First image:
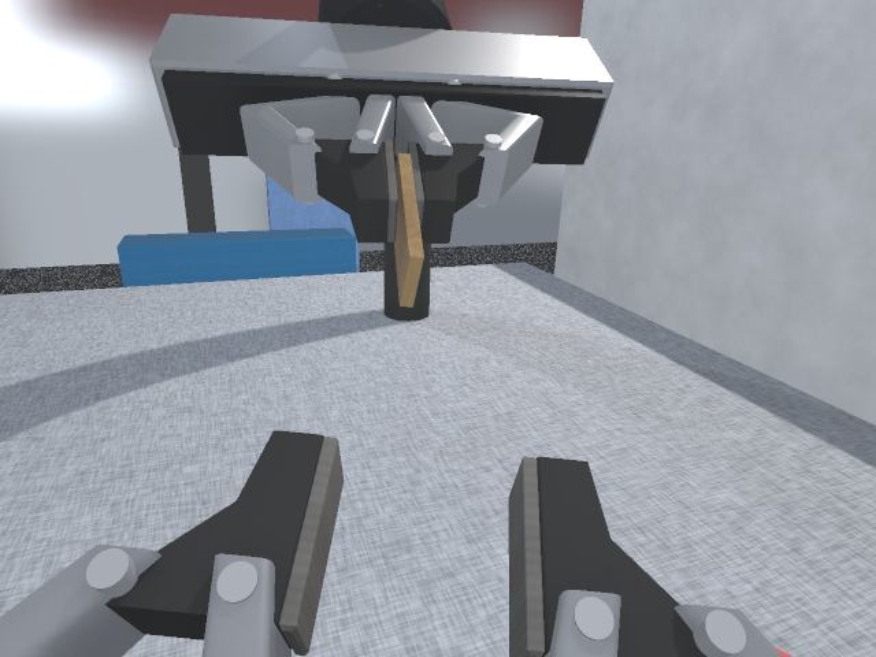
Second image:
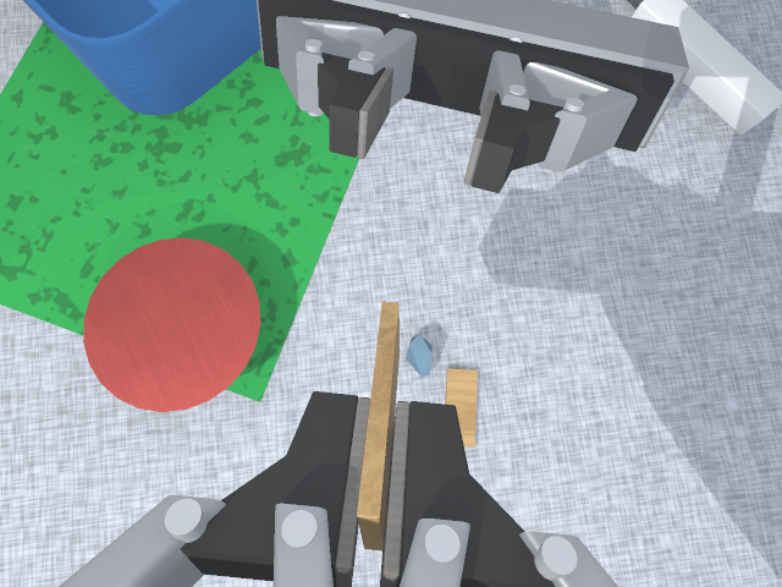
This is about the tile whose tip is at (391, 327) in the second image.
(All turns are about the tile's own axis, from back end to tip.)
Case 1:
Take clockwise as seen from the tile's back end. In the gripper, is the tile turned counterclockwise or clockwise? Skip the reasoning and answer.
Counterclockwise
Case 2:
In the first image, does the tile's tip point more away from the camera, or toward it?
Toward
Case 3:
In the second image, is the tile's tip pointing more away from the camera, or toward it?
Away
